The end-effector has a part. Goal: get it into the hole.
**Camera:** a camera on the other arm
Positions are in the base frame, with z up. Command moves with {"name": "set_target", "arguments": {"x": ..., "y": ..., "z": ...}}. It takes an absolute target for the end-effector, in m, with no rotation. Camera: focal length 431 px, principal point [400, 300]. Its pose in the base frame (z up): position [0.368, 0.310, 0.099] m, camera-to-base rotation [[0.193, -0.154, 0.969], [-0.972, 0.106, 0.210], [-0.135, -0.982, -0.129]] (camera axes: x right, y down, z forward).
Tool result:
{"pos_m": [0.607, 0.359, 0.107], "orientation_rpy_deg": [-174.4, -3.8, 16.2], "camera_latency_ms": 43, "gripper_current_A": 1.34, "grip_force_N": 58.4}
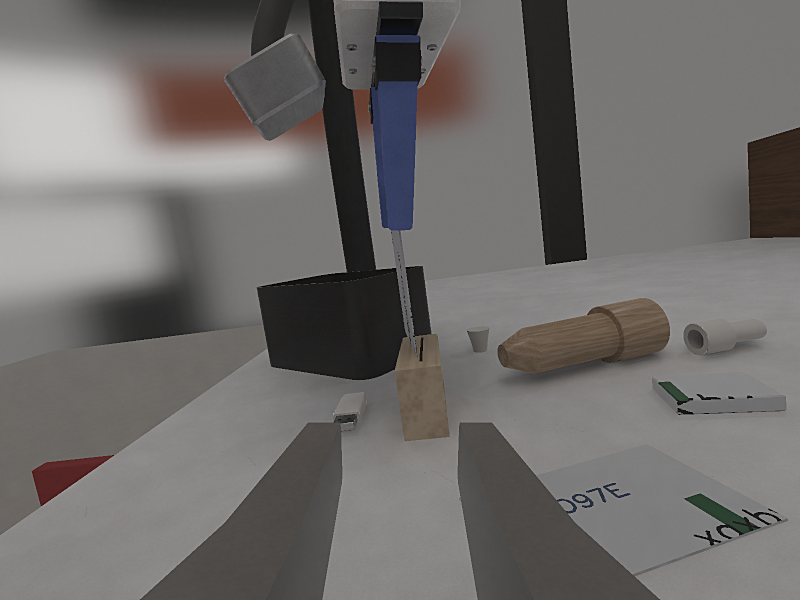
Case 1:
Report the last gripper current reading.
1.34 A

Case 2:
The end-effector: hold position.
{"name": "set_target", "arguments": {"x": 0.607, "y": 0.359, "z": 0.107}}
